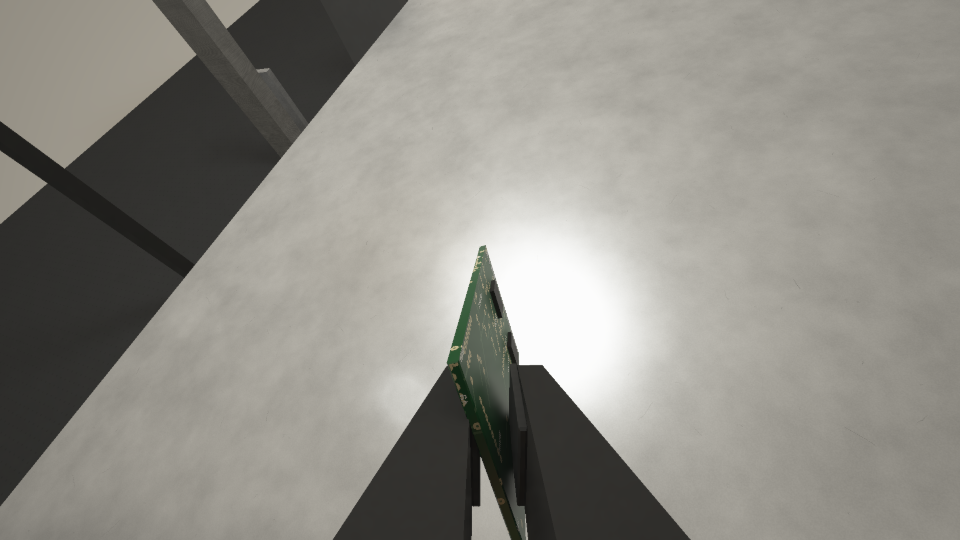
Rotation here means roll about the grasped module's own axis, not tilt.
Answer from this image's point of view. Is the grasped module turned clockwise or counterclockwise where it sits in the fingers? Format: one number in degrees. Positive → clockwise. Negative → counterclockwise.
-16
